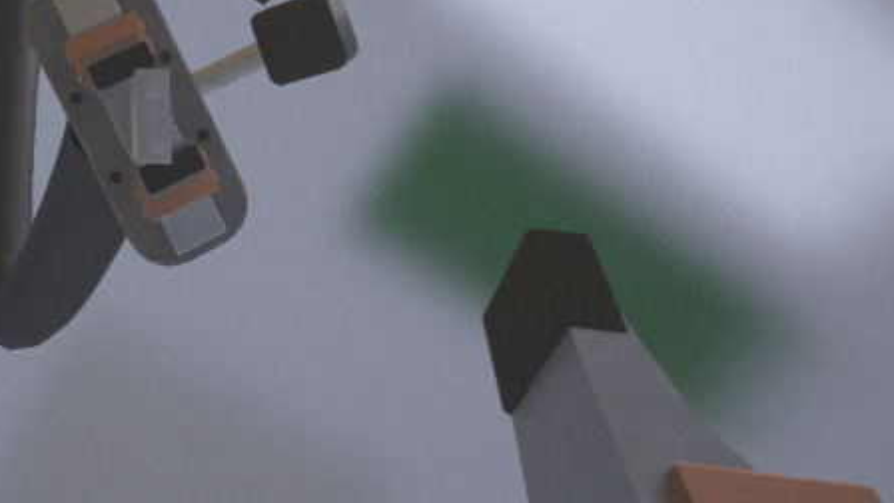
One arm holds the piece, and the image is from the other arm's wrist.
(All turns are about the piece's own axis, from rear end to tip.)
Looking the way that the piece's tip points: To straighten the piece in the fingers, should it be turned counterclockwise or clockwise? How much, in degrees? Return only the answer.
Clockwise, 24.4 degrees

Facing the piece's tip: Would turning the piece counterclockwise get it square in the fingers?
Yes
